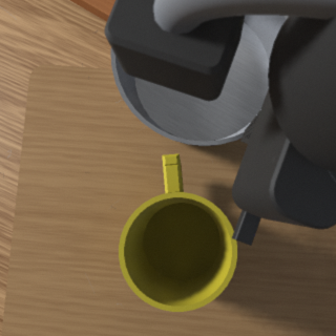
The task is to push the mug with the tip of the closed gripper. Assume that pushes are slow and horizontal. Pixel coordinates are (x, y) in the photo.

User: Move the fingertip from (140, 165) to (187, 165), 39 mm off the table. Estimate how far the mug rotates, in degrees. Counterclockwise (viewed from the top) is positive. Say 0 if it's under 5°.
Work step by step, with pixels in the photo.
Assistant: In the photo, it goes mostly right.
The center of mass is at (179, 236).
The push's line passes above the center of mass.
Pushing right, above the center of mass, turns it clockwise.
Answer: -24
